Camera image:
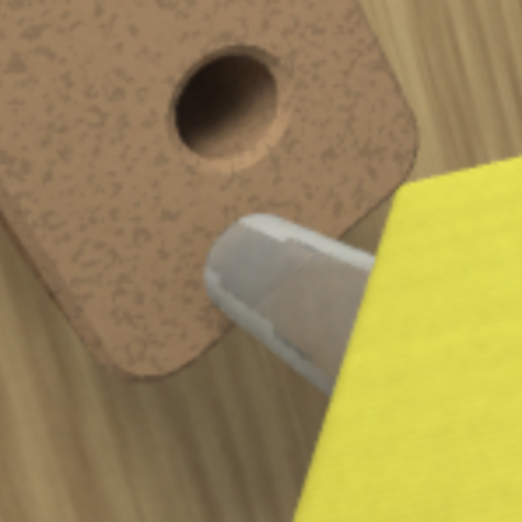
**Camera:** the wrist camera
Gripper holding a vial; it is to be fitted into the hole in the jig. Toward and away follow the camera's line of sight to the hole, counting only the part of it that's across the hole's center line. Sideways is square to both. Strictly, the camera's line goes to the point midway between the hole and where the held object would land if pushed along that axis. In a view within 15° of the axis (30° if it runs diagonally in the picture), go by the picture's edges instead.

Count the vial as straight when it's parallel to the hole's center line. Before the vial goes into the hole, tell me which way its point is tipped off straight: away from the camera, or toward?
Away

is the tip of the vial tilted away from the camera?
yes

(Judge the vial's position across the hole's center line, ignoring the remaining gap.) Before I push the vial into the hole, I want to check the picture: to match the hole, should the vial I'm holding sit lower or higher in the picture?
higher

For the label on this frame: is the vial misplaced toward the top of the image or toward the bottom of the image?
Bottom

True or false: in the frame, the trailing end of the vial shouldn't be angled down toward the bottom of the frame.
False

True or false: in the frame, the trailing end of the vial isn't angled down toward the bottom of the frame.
True

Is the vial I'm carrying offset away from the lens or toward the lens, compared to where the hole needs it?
It's offset away from the lens.

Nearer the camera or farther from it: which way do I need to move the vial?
Nearer the camera.
